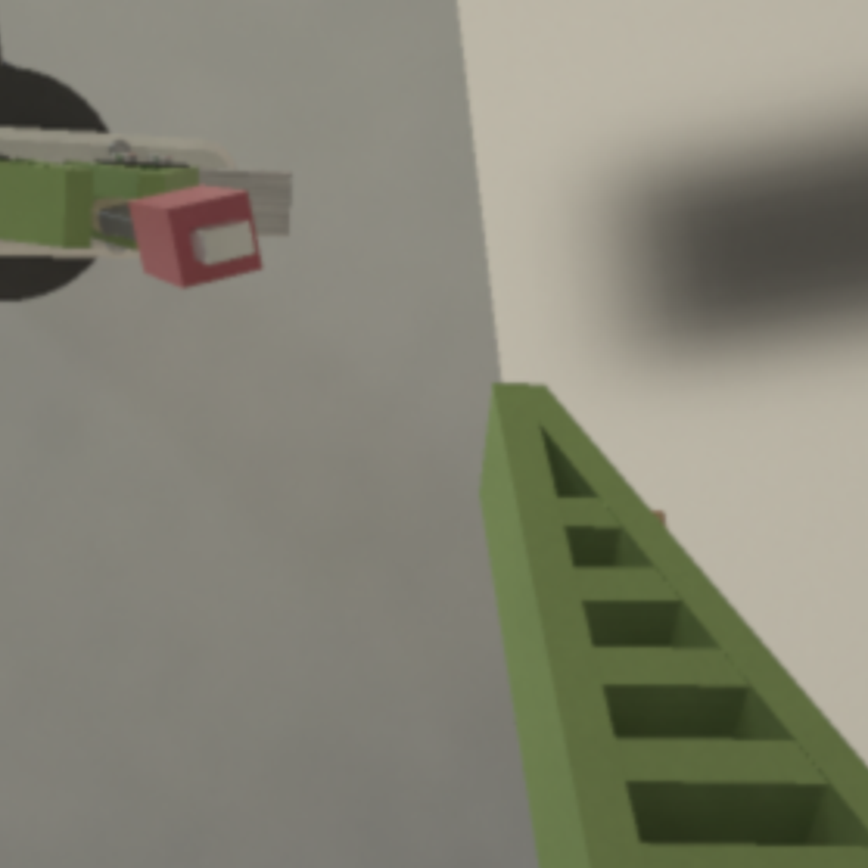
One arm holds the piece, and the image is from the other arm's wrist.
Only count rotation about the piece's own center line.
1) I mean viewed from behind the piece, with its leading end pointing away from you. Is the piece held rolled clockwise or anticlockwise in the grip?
Clockwise

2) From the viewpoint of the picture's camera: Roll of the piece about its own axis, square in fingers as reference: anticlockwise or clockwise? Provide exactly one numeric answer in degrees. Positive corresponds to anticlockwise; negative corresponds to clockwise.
14.5

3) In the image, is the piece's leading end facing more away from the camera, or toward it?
Toward
